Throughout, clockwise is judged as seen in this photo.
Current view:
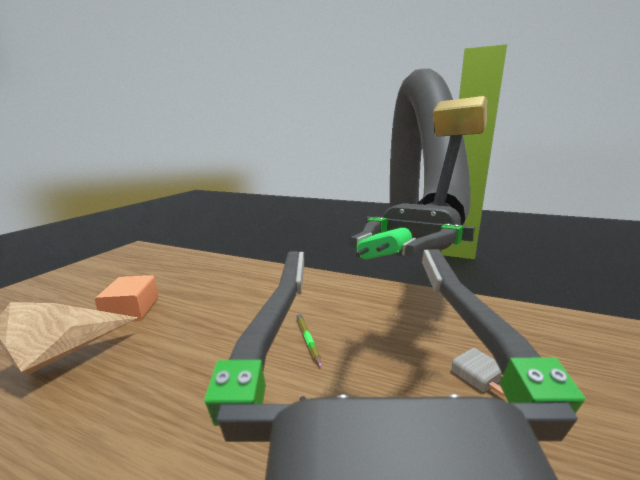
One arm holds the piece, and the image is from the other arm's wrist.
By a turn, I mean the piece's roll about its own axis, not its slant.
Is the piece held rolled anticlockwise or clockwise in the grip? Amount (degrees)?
Anticlockwise, 20.4°
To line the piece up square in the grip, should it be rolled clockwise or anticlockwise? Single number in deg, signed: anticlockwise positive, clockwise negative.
-20.4
